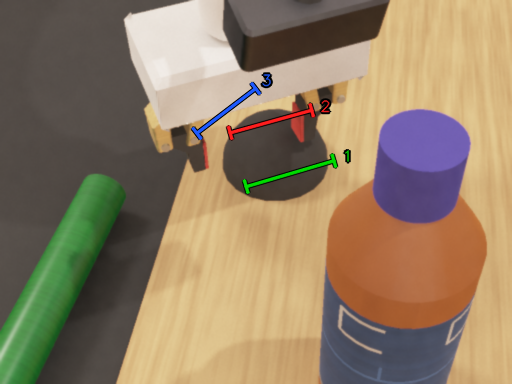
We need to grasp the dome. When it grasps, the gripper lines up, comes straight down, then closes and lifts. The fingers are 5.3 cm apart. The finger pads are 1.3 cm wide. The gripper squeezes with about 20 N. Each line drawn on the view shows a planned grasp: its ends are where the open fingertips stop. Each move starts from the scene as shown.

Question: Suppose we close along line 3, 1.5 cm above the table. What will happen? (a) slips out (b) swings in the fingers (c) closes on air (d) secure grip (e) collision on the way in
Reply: c

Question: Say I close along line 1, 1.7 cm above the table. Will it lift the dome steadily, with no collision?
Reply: No.

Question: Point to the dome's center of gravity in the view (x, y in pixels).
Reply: (274, 147)
